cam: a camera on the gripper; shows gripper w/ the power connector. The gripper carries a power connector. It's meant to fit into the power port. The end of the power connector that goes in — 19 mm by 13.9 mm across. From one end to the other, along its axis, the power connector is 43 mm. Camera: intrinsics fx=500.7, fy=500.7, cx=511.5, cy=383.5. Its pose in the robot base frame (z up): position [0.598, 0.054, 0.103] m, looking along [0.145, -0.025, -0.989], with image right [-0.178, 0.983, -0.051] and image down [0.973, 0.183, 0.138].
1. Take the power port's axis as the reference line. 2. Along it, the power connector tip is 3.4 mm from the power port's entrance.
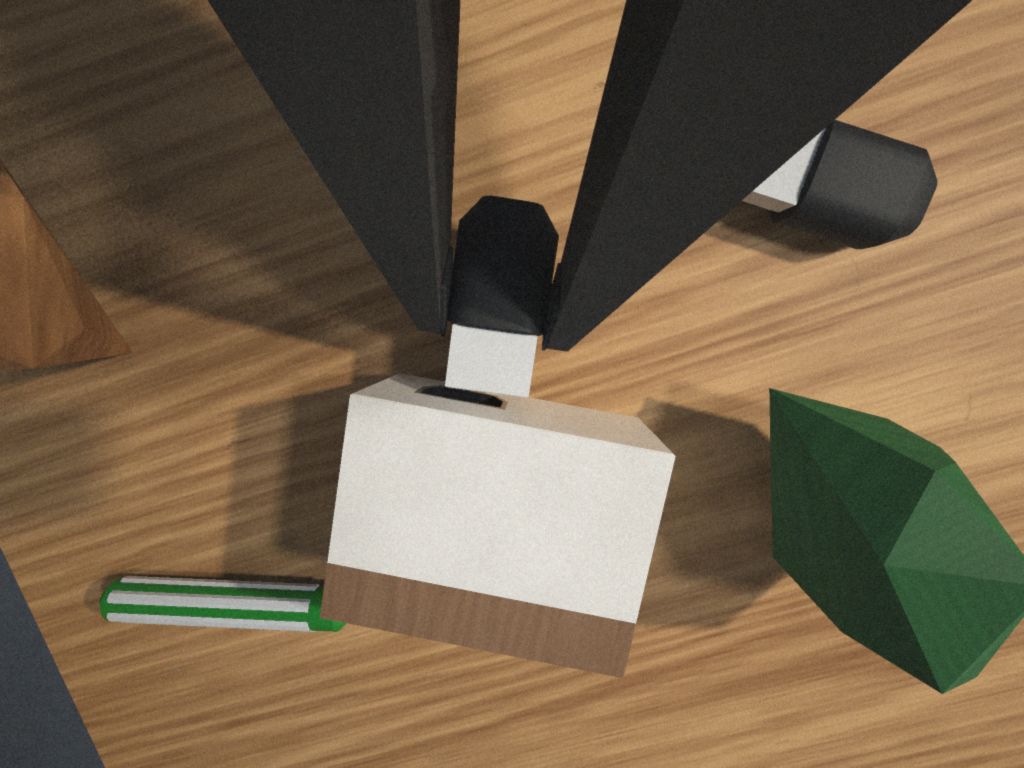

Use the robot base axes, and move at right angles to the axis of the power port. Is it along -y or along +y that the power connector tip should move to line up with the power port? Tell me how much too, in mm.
-y, 5.5 mm

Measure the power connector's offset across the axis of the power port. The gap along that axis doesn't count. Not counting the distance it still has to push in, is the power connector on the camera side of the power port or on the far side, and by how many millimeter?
On the camera side, 3.6 mm.

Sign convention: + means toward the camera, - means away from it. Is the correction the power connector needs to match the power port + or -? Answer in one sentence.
The correction is -.

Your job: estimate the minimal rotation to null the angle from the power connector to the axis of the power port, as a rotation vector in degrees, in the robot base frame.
[0, 0, -2]

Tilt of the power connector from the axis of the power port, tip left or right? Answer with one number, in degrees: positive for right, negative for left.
2

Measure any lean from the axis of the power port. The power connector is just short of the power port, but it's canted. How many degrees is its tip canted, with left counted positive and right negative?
-2°

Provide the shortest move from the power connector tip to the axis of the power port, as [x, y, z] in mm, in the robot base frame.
[0.0, -5.5, -3.1]
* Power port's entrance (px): (464, 395)
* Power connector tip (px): (487, 387)
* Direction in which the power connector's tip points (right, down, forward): [-0.14, 0.98, 0.14]
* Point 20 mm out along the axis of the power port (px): (478, 315)
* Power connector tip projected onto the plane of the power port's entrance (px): (484, 401)
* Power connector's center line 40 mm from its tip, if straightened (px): (517, 217)
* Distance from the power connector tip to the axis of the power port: 6.3 mm
